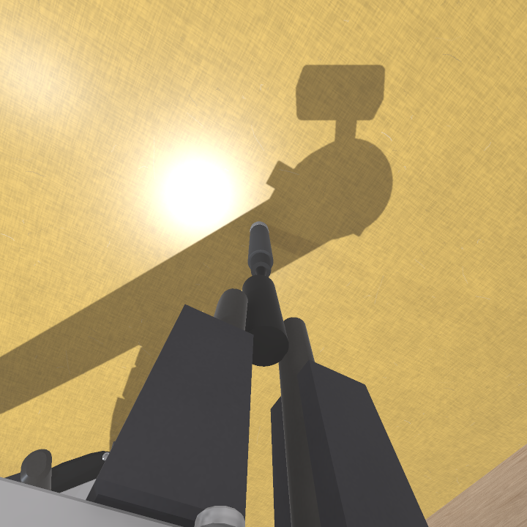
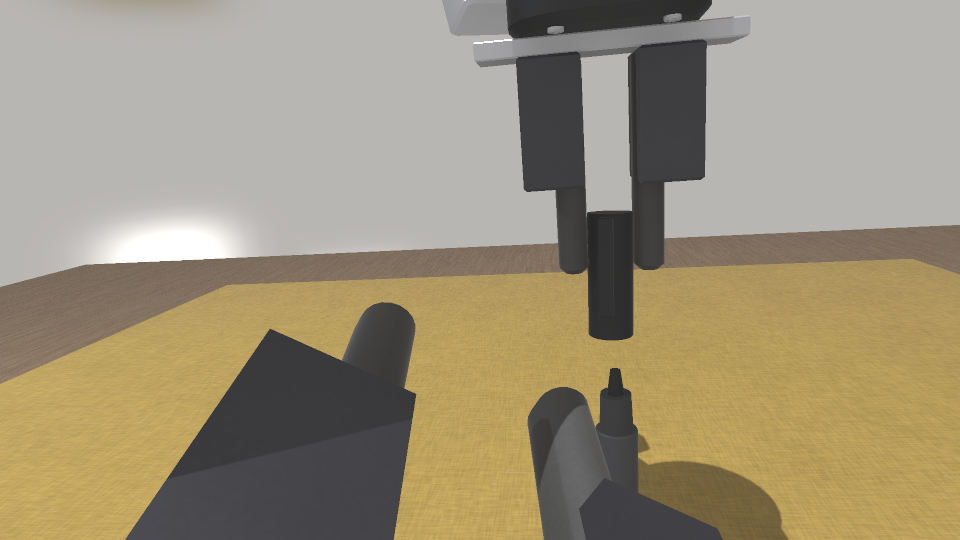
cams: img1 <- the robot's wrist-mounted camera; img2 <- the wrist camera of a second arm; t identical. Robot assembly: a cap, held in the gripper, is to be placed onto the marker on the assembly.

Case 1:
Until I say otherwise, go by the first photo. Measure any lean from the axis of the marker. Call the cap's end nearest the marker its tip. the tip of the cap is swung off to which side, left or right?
left
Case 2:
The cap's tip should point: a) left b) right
b
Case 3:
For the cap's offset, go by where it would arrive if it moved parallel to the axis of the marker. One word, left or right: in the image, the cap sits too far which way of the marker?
left
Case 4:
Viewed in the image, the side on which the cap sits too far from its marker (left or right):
Left
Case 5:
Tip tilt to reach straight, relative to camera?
2° toward the camera.
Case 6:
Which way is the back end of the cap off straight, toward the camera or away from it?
Toward the camera, by 2°.
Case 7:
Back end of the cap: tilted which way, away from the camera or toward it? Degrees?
Toward the camera, 2°
